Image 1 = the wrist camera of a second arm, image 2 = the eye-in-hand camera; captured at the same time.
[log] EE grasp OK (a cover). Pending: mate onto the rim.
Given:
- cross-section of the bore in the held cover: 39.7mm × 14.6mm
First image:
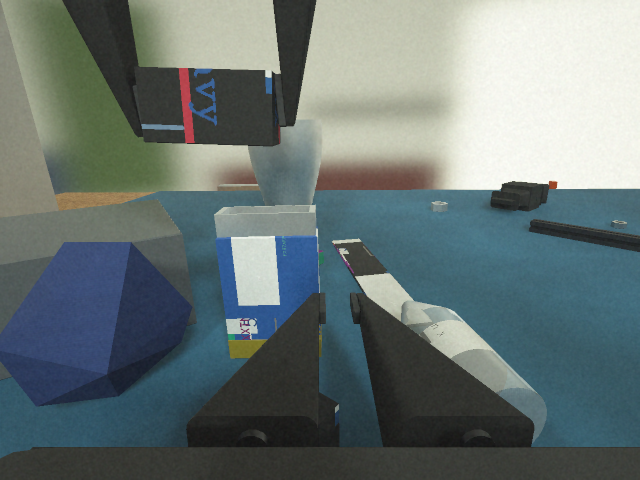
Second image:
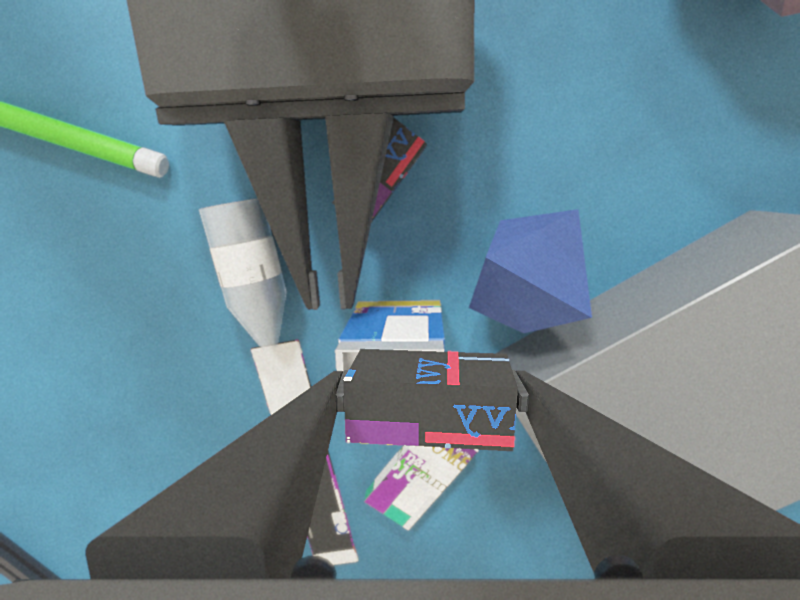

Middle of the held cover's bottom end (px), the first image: (216, 143)
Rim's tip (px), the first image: (267, 209)
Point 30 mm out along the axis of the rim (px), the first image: (260, 129)
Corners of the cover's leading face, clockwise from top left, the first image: (143, 142), (168, 140), (280, 144), (272, 146)
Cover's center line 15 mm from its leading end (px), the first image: (213, 96)
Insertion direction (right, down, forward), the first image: [0.03, 0.95, 0.32]
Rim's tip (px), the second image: (389, 367)
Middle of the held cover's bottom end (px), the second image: (432, 378)
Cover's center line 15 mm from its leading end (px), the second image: (429, 402)
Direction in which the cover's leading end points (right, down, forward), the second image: [0.10, -0.25, 0.96]
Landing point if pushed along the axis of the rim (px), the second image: (430, 347)
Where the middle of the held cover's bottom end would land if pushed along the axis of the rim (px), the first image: (225, 215)
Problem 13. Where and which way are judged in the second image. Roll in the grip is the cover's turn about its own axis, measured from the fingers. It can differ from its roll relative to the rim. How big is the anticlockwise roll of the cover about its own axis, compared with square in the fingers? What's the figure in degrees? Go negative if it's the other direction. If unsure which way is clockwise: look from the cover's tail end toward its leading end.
0
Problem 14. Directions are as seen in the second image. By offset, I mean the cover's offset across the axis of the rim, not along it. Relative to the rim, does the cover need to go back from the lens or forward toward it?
Back from the lens, 8.6 mm.
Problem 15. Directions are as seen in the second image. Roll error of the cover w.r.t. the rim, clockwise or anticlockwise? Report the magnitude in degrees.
1° clockwise
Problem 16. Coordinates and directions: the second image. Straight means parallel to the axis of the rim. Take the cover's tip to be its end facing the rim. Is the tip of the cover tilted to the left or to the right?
The tip is tilted to the right.
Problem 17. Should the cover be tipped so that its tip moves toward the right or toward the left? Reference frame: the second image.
Its tip should move toward the left.
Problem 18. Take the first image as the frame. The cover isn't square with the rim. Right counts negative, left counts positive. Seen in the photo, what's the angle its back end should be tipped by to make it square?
3°
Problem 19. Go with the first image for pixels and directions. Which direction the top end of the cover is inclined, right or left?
It is inclined to the right.
